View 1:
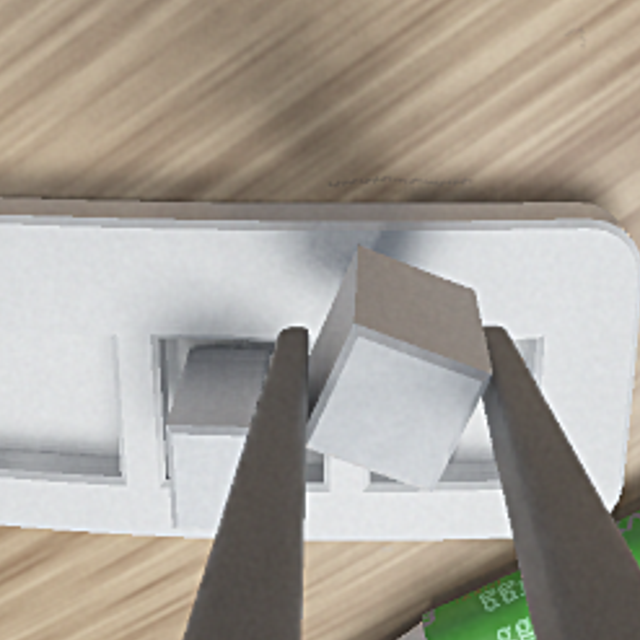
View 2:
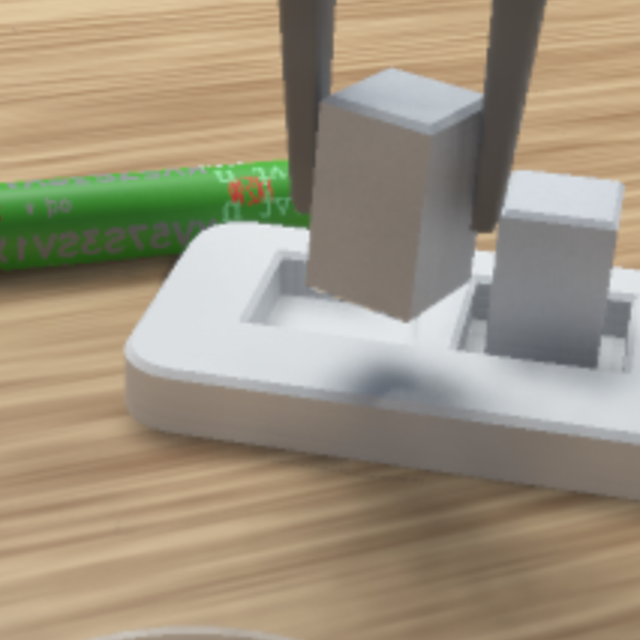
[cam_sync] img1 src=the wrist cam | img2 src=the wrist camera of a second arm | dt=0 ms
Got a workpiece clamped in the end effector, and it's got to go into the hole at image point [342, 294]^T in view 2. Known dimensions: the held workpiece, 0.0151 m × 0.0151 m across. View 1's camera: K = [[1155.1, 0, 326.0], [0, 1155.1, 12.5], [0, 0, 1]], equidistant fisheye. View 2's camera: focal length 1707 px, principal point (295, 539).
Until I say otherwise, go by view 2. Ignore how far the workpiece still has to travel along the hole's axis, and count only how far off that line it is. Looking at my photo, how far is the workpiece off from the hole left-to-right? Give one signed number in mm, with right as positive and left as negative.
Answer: +6.0 mm
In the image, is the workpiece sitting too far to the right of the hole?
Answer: Yes
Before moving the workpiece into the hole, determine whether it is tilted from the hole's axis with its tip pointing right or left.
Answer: Left
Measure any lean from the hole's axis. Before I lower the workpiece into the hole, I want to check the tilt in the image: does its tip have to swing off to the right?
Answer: Yes
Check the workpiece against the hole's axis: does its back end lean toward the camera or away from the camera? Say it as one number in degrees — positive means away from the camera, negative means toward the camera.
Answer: 1
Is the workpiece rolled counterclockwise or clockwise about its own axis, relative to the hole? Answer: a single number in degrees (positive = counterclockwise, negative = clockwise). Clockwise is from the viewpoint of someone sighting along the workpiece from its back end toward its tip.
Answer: -22
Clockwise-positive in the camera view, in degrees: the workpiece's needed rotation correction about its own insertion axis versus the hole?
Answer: -22°
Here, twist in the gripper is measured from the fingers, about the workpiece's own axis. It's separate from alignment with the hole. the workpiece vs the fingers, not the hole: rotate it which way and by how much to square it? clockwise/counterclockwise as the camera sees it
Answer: counterclockwise, 22°
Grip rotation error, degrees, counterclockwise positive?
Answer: -22°
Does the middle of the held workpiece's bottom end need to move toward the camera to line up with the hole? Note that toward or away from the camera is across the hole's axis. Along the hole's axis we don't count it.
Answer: No
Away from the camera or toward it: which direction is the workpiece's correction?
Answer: Away from the camera.
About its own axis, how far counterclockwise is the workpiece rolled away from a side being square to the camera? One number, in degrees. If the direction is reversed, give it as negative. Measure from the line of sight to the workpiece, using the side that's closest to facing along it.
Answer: -29
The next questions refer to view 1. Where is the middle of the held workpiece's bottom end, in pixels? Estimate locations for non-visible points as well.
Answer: (392, 318)
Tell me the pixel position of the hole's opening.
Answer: (452, 416)
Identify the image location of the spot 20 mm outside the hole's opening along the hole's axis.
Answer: (467, 490)
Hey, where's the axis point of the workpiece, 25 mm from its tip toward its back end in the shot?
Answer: (394, 414)
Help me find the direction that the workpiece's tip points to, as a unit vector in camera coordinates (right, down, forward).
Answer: [0.04, -0.14, 0.99]
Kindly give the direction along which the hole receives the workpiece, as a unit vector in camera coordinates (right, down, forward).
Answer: [0.01, -0.12, 0.99]
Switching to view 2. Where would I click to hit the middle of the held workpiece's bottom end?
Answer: (388, 289)
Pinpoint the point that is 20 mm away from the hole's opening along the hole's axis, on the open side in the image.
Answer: (350, 158)
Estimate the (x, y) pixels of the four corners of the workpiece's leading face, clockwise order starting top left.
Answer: (313, 290), (371, 256), (460, 287), (406, 323)
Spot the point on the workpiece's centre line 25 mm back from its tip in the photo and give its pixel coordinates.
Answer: (409, 95)
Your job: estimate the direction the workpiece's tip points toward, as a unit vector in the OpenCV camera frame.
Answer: [-0.07, 0.83, 0.56]
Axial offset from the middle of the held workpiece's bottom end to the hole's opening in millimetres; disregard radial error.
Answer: 11.3 mm
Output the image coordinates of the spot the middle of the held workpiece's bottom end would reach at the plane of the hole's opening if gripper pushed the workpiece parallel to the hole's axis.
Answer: (382, 367)
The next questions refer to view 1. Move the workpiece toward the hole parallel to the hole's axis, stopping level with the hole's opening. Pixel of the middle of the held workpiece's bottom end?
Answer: (388, 286)
